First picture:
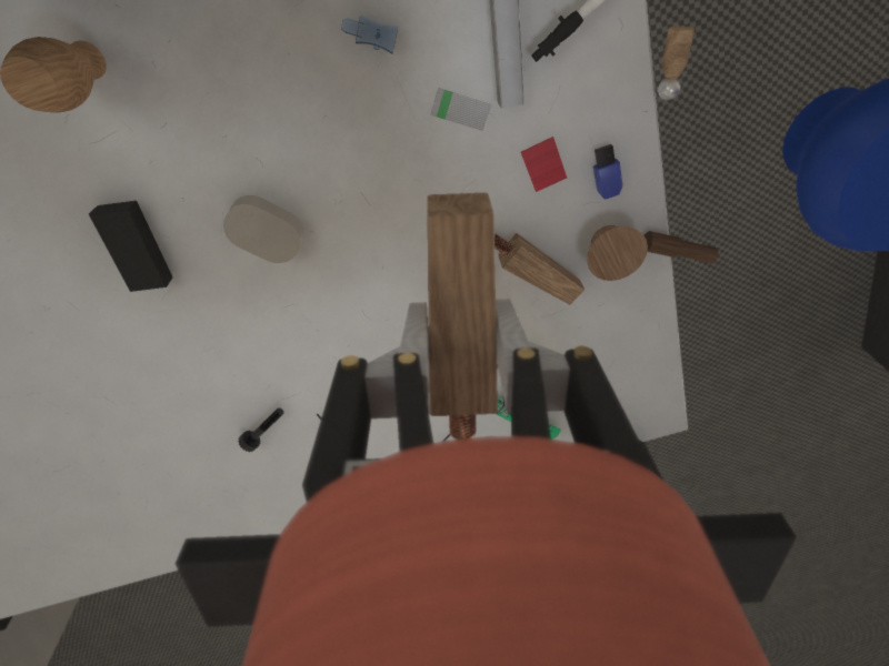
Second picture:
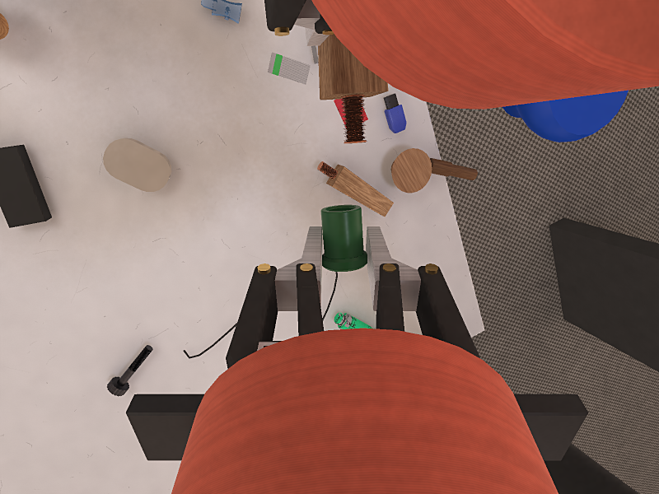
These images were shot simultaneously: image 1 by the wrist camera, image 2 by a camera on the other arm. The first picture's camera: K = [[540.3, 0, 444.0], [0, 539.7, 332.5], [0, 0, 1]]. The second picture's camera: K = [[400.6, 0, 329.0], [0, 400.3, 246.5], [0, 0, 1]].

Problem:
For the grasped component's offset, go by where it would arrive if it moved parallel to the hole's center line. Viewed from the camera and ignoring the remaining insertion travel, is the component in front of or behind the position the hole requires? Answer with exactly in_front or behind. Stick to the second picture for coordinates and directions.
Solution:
behind

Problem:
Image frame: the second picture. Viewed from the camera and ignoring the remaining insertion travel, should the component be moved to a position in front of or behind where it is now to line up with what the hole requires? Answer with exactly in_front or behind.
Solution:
in_front

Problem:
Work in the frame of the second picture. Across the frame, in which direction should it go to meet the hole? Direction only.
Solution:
left

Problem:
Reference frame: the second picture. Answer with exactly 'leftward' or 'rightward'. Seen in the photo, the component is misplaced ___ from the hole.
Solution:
rightward

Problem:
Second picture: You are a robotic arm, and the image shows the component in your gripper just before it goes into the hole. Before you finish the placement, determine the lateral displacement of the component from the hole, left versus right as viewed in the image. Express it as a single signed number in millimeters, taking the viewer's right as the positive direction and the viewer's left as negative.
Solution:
+7.7 mm
